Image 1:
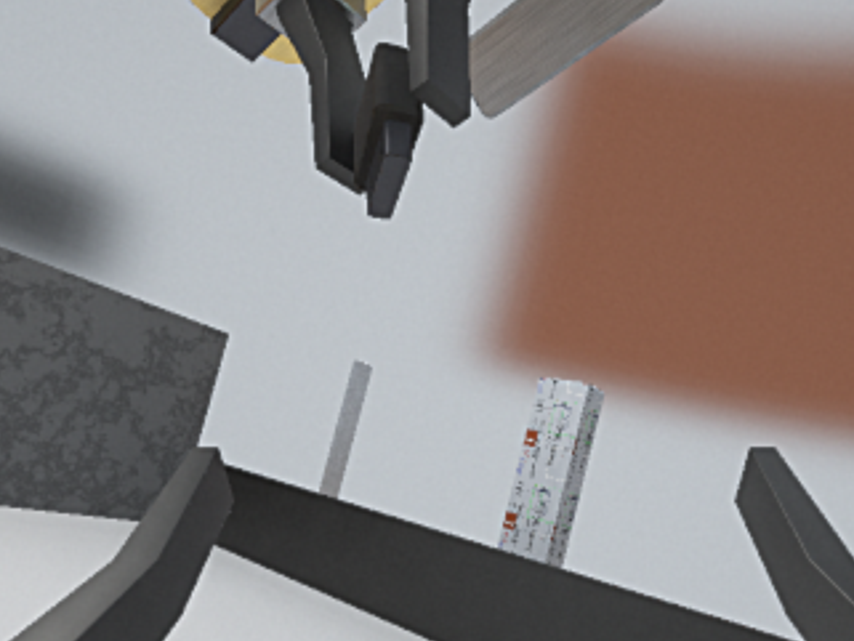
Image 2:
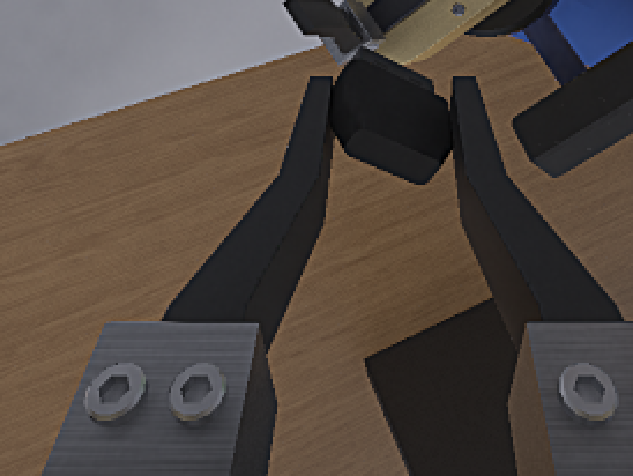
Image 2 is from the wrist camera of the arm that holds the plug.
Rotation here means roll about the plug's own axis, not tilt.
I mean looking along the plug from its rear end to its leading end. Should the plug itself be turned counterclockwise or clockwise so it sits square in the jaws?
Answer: counterclockwise
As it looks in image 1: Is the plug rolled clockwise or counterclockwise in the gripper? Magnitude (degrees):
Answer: counterclockwise, 30°
